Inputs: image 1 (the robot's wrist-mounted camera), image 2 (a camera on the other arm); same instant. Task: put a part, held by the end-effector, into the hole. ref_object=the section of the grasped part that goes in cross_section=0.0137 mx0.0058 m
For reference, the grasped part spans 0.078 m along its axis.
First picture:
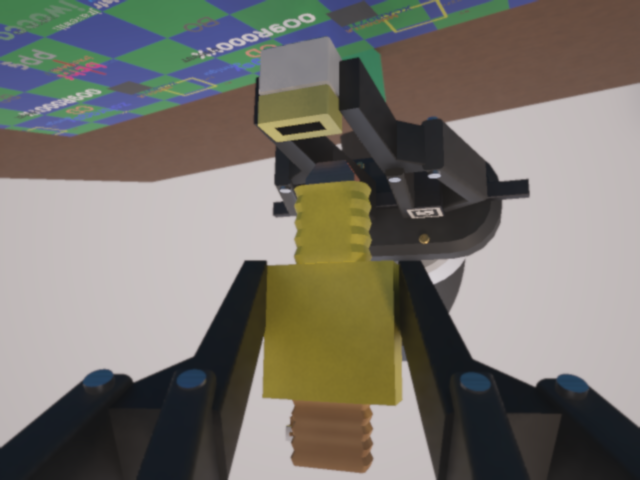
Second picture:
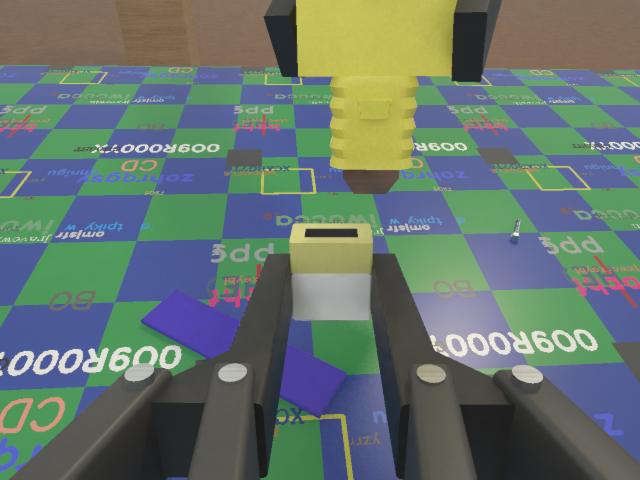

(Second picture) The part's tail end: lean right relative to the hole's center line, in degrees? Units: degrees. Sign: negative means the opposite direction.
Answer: 0
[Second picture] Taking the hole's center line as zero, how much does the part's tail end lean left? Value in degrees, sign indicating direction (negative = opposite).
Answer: 0
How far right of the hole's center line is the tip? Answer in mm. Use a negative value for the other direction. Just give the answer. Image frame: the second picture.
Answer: 9.8
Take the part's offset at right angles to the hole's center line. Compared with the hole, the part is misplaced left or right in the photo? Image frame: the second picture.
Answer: Right
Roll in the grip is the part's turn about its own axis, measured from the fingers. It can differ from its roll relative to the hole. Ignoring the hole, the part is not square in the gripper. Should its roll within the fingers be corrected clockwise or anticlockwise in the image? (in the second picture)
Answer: Clockwise
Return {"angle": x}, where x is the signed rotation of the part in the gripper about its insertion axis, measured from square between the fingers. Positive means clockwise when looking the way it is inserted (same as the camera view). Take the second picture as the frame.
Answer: {"angle": -17}
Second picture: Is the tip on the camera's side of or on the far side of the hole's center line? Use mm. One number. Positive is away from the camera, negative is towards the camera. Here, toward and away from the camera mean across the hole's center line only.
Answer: 0.0
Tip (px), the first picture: (332, 163)
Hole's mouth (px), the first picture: (300, 128)
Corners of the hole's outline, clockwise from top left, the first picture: (274, 127), (319, 121), (326, 129), (282, 135)
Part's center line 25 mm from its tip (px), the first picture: (332, 252)
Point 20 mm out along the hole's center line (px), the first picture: (299, 195)
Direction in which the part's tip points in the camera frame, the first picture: [0.01, -0.98, 0.18]
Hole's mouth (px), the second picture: (331, 232)
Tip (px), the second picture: (369, 191)
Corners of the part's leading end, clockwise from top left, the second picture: (353, 189), (385, 189), (385, 194), (353, 193)
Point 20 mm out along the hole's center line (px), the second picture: (331, 158)
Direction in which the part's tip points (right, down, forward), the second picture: [0.01, 0.91, 0.41]
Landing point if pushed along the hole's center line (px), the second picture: (368, 233)
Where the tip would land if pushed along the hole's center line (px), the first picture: (333, 124)
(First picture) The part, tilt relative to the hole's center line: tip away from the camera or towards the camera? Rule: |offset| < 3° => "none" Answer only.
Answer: none
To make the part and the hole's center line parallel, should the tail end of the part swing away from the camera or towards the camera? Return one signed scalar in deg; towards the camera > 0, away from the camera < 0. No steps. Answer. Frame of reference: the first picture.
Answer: 0
